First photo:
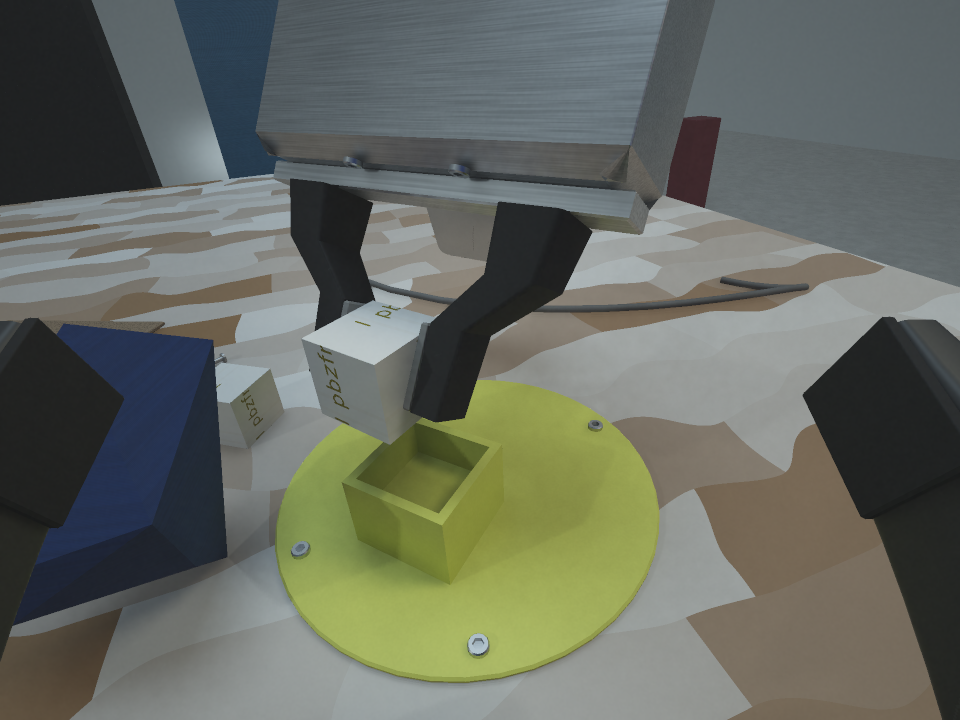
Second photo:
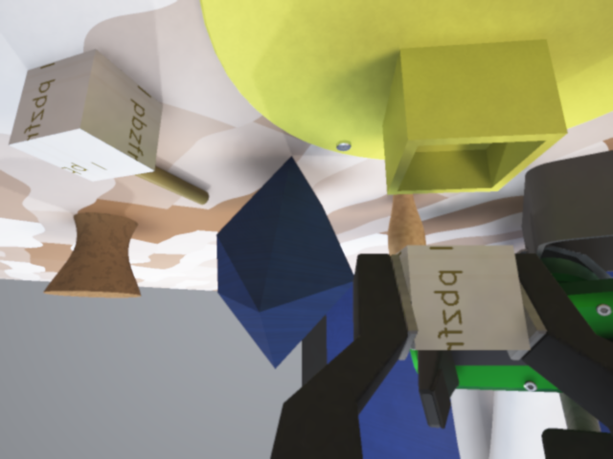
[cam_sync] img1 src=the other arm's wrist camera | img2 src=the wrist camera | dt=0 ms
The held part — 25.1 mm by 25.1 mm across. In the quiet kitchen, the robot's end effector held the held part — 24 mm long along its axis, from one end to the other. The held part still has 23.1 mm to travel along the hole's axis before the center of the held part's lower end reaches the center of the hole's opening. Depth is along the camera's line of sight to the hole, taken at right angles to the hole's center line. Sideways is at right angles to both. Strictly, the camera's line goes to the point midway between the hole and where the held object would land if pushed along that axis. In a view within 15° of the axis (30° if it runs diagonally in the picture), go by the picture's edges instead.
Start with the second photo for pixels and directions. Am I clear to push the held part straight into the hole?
Not yet. Twist the held part 5° counterclockwise, as seen from its tail end. Shift the held part 7.5 mm right and 1.8 mm towards the camera. Then push it straight in.
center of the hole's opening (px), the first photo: (424, 462)
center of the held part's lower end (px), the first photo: (387, 403)
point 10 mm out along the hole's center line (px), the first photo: (420, 437)
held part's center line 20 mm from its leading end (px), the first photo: (375, 340)
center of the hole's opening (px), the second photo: (459, 169)
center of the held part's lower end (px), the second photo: (440, 255)
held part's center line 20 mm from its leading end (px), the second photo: (448, 331)
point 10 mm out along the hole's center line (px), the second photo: (464, 203)
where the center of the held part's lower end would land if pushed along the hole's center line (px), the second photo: (431, 176)
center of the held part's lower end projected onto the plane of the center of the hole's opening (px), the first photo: (399, 464)
